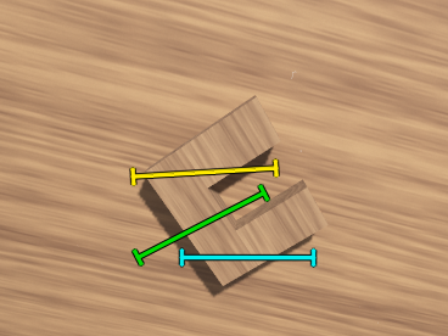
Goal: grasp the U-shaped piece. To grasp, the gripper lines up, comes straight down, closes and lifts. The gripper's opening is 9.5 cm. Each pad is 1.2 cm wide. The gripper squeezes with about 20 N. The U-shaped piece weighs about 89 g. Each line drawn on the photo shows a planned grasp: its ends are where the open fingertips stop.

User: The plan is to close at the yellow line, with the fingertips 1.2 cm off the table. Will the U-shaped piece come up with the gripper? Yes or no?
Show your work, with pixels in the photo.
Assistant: Open fingertips: (133, 176) and (276, 168)
Way in: clear.
The fingers overlap it by 1.3 cm from their tips.
Width at the pads: 4.7 cm
Once gripped, the pads press on it about 20° from head-on.
Weight: about 89 g
Center of mass: (232, 198), 2.9 cm horizontally from the middle of where it's gripped
The pads can hold that.
Answer: Yes
